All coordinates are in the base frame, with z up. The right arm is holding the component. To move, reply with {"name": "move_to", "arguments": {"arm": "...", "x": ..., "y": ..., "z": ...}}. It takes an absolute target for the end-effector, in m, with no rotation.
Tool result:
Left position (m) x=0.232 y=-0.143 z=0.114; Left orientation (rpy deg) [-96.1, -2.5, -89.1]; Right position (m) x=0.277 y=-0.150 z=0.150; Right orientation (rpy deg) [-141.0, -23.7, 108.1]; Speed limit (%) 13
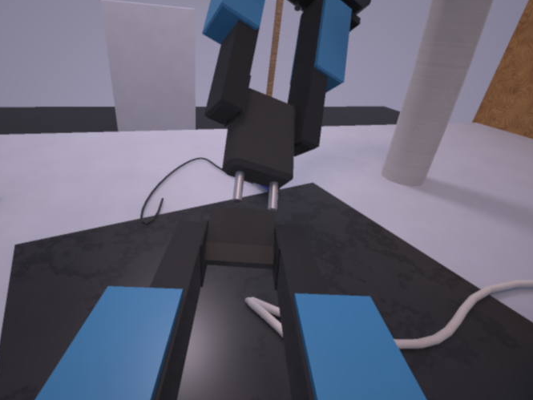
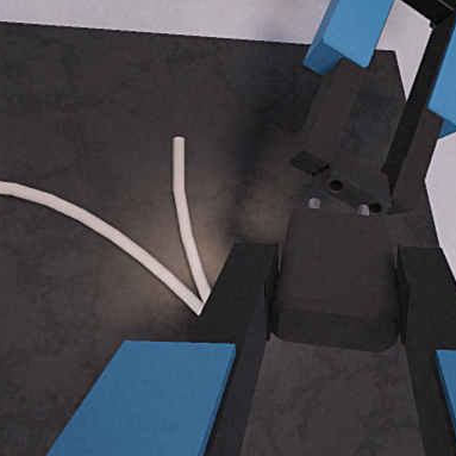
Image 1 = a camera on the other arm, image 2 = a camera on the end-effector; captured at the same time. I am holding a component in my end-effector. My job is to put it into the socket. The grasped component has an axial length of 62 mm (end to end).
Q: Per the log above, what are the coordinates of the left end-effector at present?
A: x=0.232 y=-0.143 z=0.114

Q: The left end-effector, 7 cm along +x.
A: {"name": "move_to", "arguments": {"arm": "left", "x": 0.302, "y": -0.143, "z": 0.114}}
